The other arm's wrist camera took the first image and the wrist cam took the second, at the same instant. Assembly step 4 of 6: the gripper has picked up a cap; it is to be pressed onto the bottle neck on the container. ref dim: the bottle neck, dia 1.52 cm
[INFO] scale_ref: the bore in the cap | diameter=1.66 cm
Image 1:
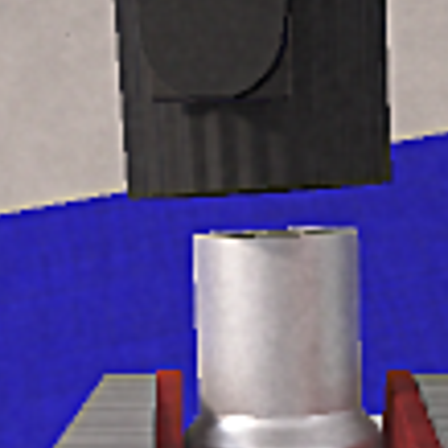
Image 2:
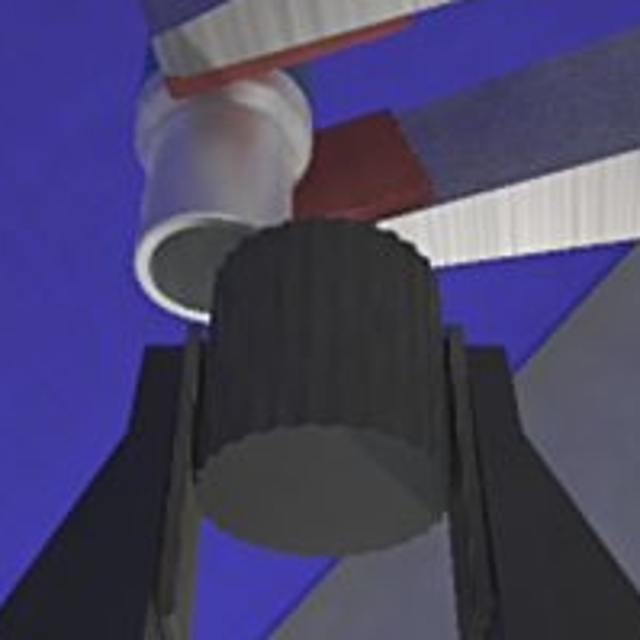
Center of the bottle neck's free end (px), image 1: (274, 231)
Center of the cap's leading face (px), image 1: (258, 191)
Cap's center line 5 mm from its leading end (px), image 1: (255, 129)
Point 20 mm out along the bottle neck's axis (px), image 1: (267, 3)
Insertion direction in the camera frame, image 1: [0.05, 0.98, 0.18]
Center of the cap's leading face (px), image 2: (326, 298)
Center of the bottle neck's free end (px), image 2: (212, 272)
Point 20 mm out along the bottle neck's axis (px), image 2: (197, 438)
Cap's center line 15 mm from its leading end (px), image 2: (324, 427)
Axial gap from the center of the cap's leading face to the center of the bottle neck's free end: 4 mm
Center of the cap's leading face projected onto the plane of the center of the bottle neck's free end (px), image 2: (326, 272)
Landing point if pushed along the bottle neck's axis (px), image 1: (260, 234)
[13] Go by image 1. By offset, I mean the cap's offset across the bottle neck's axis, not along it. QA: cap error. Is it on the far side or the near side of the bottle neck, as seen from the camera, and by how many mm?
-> Near side, 11 mm
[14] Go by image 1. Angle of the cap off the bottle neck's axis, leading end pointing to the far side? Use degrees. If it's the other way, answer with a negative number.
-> -1
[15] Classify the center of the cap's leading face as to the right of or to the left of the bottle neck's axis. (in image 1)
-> Left
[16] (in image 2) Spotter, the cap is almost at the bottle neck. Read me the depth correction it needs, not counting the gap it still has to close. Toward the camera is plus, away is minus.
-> -1 mm
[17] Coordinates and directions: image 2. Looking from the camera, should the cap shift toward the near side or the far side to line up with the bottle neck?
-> Far side
